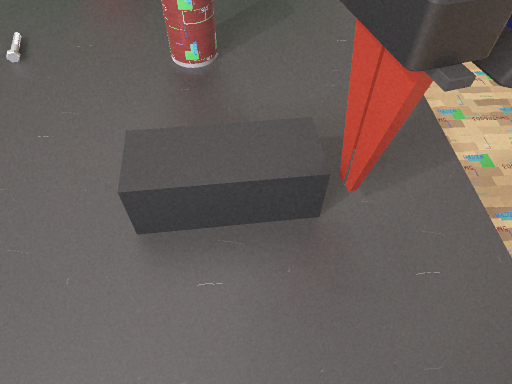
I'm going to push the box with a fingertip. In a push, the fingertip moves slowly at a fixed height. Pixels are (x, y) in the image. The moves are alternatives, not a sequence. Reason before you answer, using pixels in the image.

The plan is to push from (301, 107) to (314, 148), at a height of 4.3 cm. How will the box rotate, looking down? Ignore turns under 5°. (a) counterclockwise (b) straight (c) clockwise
Center of mass: (225, 175)
Looking along the push, its line passes 6.9 cm left of the center of mass.
Pushing on the left turns it clockwise.
Answer: c

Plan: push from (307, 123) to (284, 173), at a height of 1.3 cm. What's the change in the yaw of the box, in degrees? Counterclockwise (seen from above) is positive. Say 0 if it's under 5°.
Center of mass: (225, 175)
Looking along the push, its line passes 3.9 cm left of the center of mass.
Pushing on the left turns it clockwise.
Answer: -23
